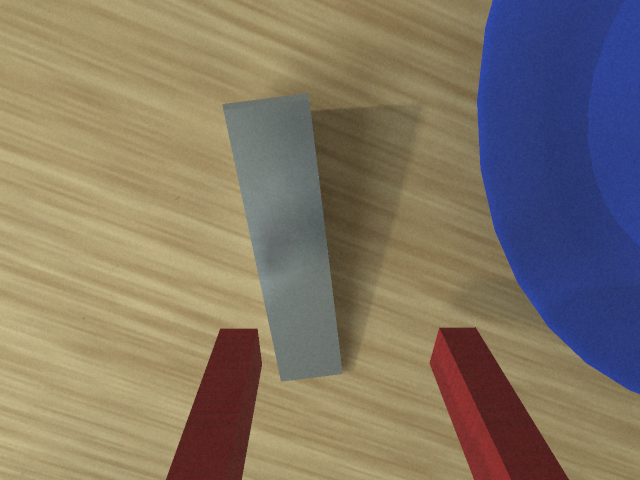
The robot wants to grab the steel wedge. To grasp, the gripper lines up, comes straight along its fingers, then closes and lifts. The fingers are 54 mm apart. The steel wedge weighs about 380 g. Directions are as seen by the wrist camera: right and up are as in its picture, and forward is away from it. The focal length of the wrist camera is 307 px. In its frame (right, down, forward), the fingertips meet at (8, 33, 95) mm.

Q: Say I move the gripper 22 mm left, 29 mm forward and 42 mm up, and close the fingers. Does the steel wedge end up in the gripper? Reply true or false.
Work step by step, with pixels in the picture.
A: Open fingertips: (219, 217) and (353, 217)
Their height above the table: 11 mm
Way in: clear.
The fingers overlap it by 7 mm from their tips.
Width at the pads: 31 mm
Once gripped, the pads press on it about 5° from head-on.
Weight: about 380 g
Center of mass: (288, 221)
The pads can hold that.
Answer: true

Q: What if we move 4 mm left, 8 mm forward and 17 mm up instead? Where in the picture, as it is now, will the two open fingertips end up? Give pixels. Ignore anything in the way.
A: (253, 286) and (414, 286)
